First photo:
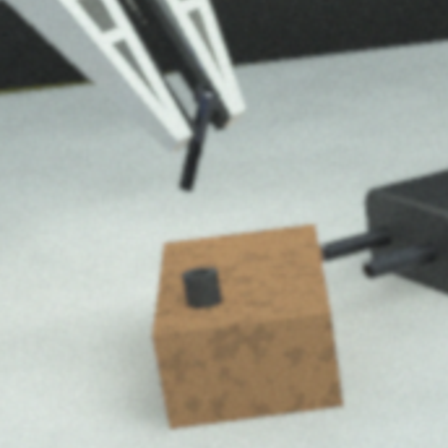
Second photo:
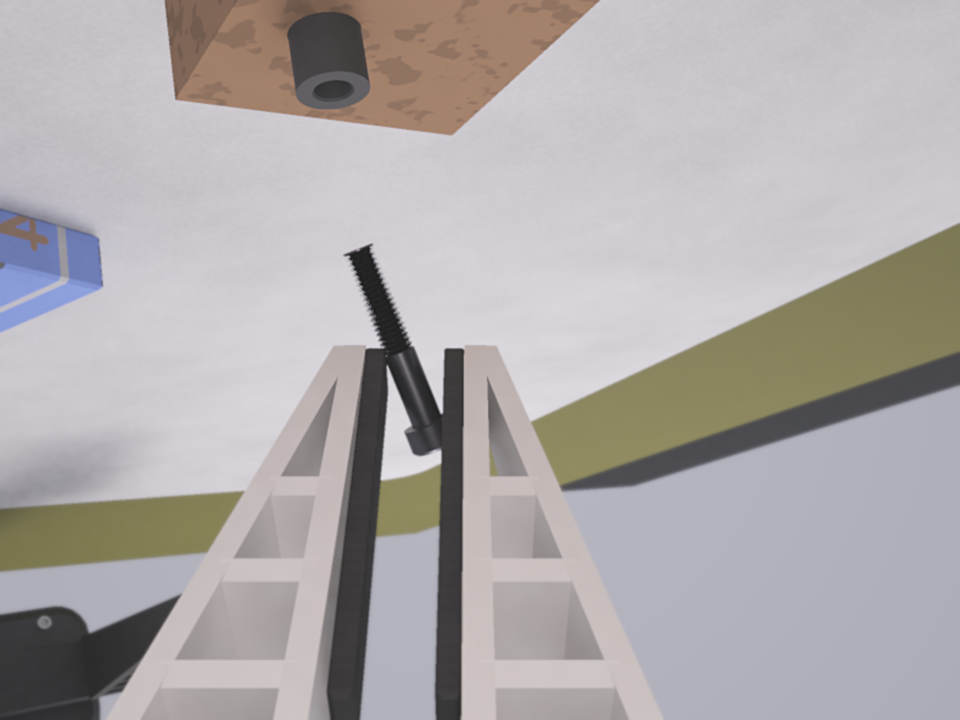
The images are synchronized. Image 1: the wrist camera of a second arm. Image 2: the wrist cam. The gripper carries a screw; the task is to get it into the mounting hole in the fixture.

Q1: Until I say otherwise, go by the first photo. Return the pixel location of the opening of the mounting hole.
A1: (199, 272)
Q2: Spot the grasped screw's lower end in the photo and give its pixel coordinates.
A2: (185, 188)
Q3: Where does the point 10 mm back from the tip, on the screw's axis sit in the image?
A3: (197, 138)
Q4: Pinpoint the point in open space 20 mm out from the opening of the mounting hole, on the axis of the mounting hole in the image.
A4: (181, 165)
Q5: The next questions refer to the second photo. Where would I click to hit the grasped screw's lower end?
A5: (357, 248)
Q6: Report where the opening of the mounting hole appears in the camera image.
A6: (333, 91)
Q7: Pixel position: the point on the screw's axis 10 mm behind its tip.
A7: (399, 352)
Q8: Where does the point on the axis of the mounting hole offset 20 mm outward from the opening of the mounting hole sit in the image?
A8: (363, 294)
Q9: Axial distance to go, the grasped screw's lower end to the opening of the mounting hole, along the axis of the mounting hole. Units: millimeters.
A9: 15.7 mm
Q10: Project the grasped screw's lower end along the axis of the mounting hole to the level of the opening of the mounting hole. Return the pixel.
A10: (334, 91)
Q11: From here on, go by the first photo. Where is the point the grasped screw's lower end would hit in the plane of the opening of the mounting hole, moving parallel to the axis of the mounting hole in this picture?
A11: (200, 272)
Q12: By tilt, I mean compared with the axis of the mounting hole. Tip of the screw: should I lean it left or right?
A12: Right.
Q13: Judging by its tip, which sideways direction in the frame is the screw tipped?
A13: Left
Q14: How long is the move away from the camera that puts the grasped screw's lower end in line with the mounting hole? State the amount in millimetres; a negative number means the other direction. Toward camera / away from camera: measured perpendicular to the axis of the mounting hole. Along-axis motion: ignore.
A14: 0.0
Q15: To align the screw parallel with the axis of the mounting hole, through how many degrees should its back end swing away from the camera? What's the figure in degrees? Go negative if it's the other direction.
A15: 13
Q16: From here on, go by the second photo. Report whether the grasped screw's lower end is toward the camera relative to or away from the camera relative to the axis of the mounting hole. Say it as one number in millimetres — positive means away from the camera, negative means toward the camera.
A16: 0.0
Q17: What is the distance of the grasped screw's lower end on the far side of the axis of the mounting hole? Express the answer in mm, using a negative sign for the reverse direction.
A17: 0.0
